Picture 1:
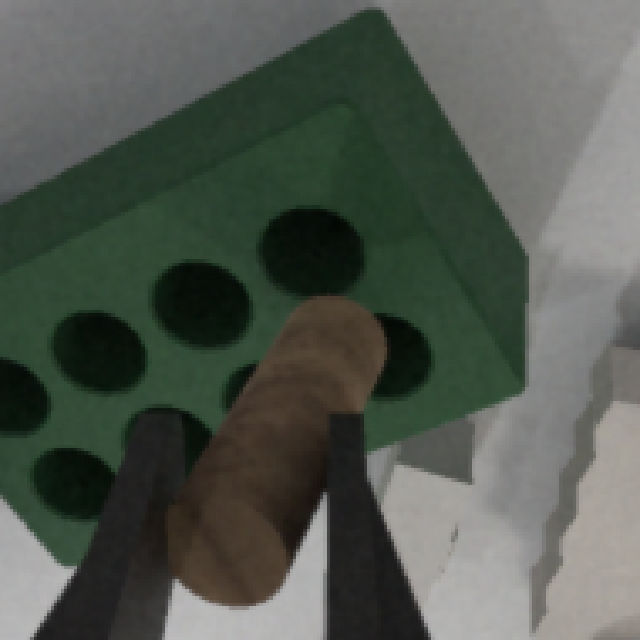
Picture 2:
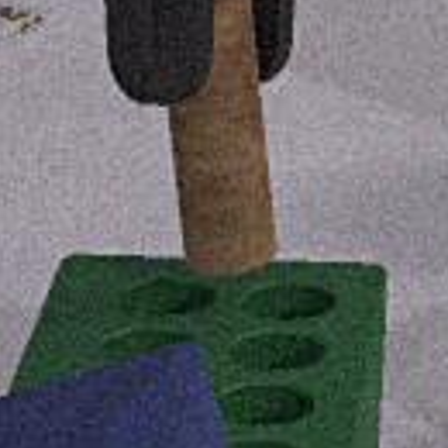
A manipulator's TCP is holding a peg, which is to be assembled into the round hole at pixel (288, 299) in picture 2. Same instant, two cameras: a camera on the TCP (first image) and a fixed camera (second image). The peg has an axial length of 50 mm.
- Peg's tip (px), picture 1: (335,342)
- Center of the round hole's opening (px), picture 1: (380,358)
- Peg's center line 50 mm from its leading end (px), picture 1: (223,550)
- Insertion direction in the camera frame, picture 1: [0.14, -0.48, 0.87]
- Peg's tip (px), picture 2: (231,254)
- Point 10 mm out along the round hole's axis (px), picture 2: (290,247)
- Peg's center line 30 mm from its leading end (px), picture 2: (214,99)
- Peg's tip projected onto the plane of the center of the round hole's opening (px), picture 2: (229,300)
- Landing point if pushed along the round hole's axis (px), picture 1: (343,311)
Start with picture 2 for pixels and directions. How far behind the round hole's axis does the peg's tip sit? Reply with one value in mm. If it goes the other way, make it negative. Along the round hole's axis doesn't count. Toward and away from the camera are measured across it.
-0.1
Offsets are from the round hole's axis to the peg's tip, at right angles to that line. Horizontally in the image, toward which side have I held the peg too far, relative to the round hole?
The left.
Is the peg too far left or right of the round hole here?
left
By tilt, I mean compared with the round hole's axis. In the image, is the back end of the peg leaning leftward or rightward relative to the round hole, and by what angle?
Leftward, 8°
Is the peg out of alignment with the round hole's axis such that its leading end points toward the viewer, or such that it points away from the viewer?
Away
